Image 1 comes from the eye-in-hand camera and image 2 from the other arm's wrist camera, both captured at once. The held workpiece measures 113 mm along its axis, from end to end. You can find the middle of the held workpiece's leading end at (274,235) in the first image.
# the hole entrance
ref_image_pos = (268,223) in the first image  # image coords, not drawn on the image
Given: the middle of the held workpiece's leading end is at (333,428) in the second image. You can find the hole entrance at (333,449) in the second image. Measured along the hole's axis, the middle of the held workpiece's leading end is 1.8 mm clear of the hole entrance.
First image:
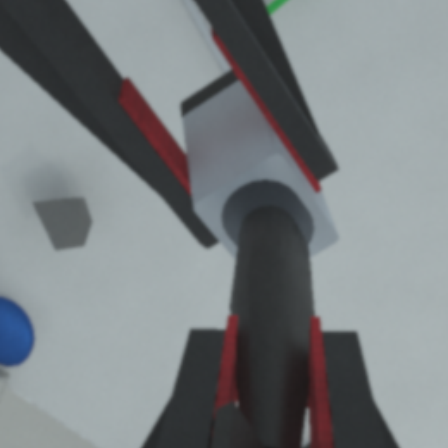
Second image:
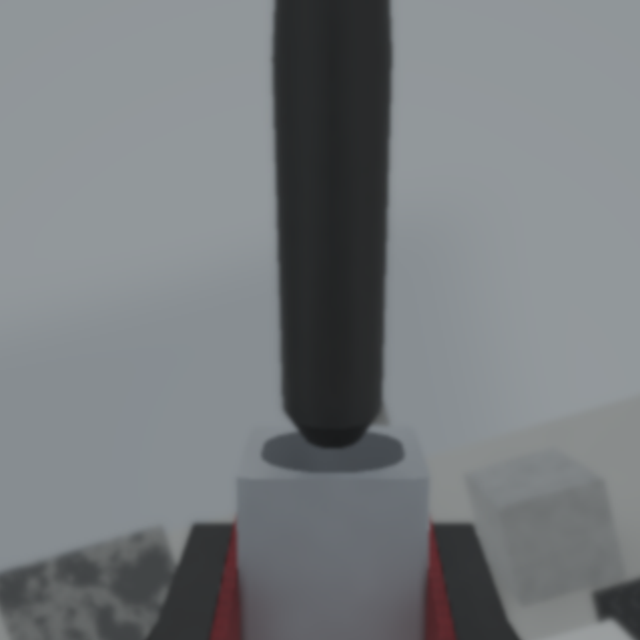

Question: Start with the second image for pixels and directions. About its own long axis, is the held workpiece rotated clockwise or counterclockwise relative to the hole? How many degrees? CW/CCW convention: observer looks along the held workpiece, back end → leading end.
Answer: clockwise, 3°

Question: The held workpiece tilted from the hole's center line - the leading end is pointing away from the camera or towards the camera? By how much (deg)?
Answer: away, 16°

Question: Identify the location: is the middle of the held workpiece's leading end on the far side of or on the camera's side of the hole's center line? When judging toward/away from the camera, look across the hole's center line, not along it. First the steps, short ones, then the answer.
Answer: The second image: leading end at (333,428), hole at (333,449)
The first image: leading end at (274,235), hole at (268,223)
Let g be the gap along the axis, d the offset away from the second image's camera, and s the offset to the right in the second image
s ≈ 0.0 mm
In the second image it looks 2.2 mm out along the axis: 0.97 g + 0.24 d = 2.2
In the first image it looks 2.5 mm out along the axis: 0.55 g + 0.79 d + 0.28 s = 2.5
Solving: g = 1.8 mm, d = 1.9 mm
Answer: far side

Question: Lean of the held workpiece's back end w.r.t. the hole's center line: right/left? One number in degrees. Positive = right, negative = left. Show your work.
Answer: Leading end at (333,428)
30 mm back along its center line: (333,139)
If it were straight, that would be at (333,131)
The difference has a component of 0.0 px right
At about 10.52 px/mm, that's 0.0 / 10.52 = 0.0 mm
Its back end leans asin(0.0 / 30) = 0° that way
Answer: 0

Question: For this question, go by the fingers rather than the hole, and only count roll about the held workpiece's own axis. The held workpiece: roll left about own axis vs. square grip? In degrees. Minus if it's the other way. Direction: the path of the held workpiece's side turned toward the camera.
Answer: -31
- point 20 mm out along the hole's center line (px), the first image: (285,287)
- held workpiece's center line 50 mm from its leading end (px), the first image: (272,362)
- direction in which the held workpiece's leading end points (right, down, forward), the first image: [0.00, -0.35, 0.94]
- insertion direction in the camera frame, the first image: [-0.15, -0.56, 0.81]
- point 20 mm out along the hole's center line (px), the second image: (333,255)
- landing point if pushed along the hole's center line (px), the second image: (333,445)
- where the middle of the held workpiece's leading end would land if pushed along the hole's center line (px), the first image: (273,230)

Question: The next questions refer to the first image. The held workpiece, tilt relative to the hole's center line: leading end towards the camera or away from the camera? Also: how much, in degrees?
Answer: away, 16°

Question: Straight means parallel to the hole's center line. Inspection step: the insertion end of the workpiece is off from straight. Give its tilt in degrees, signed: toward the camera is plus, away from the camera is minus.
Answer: -16°
